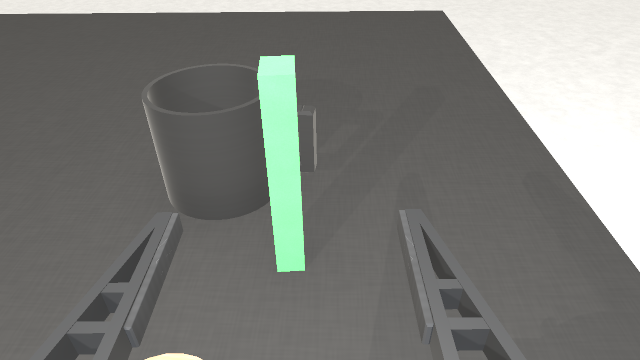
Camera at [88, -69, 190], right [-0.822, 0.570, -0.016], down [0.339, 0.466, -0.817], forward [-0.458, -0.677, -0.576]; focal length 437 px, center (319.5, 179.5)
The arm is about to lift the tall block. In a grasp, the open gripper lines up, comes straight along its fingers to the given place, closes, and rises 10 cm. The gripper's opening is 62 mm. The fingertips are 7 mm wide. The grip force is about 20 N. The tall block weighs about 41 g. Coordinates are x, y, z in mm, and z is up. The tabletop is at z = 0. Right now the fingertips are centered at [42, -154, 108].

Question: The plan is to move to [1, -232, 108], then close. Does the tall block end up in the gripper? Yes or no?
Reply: Yes

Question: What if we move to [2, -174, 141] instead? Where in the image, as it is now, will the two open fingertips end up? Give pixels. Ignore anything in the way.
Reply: [260, 61] and [456, 58]

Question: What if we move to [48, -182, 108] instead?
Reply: [132, 182] and [323, 179]

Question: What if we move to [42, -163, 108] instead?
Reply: [171, 205] and [377, 203]

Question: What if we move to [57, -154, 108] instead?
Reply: [128, 242] and [356, 239]
